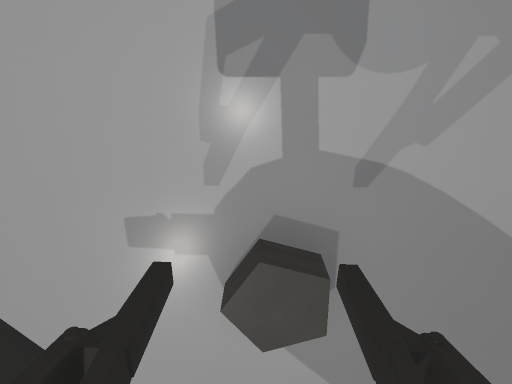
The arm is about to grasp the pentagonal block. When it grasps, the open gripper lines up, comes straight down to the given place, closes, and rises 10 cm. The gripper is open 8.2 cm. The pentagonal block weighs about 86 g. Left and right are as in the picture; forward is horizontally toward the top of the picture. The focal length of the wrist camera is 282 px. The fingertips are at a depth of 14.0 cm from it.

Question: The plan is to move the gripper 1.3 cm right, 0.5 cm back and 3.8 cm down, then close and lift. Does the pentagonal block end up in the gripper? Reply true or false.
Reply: false

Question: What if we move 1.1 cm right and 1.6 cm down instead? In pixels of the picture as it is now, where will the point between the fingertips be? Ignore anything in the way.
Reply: (275, 256)

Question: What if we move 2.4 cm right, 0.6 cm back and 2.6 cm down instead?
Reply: (296, 256)

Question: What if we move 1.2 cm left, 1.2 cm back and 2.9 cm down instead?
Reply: (235, 262)

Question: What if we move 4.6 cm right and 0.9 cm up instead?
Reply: (354, 287)
